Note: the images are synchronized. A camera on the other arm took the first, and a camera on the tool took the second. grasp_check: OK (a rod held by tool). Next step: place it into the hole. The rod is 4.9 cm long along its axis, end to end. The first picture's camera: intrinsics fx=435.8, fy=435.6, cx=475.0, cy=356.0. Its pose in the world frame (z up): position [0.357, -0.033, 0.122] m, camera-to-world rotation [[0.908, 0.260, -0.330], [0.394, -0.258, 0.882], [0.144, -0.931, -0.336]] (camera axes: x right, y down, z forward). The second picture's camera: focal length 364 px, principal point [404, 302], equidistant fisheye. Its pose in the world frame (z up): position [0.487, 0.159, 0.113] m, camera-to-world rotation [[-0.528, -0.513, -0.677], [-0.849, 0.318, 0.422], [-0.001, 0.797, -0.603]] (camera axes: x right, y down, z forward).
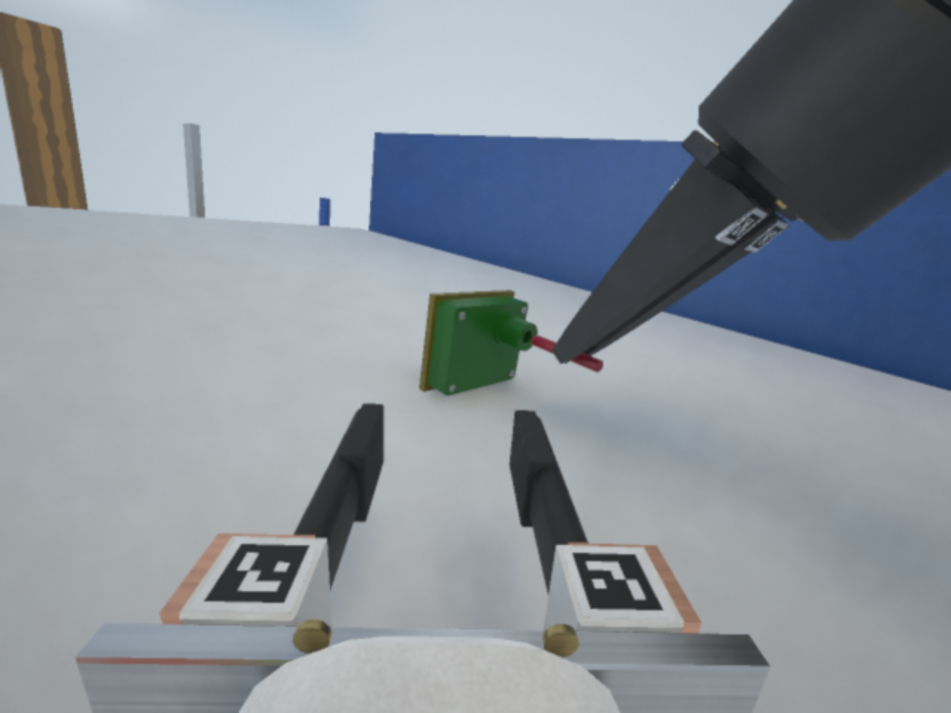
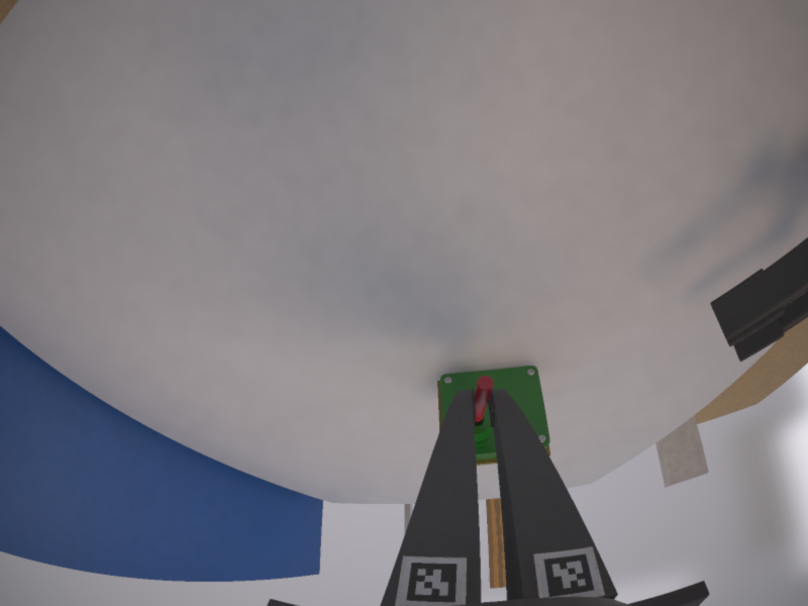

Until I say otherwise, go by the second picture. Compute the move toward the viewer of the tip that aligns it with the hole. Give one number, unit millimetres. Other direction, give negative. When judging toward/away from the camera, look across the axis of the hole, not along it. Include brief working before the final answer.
The second picture: tip at [476, 415], hole at [476, 418]
The first picture: tip at [535, 340], hole at [528, 337]
Let g be the gap along the axis, d the offset away from the second picture's camera, and s the offset to the right in the second picture
s ≈ 0.0 mm
In the second picture it looks 1.8 mm out along the axis: 0.32 g + 0.95 d = 1.8
In the first picture it looks 4.9 mm out along the axis: 0.82 g + 0.11 d - 0.57 s = 4.9
Solving: g = 6.0 mm, d = -0.1 mm
So: -0.1
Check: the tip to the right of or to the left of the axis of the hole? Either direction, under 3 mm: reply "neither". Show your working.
Tip at [476, 415], hole at [476, 418]
Gap along the axis ≈ 6.0 mm
Pushed straight in, it lands at [476, 419]
Its miss has a component of 0.1 px to the left
Scale that way ≈ 1.69 px/mm
Offset = 0.1 / 1.69 = 0.1 mm
So: neither
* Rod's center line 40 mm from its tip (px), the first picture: [587, 361]
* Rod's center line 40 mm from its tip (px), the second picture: [483, 389]
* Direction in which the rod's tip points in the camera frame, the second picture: [0.10, 0.58, 0.81]
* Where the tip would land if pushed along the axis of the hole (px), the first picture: [528, 337]
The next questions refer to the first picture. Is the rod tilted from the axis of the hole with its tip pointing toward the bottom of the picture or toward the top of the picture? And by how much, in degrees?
0°
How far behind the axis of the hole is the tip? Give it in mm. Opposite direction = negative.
0.0
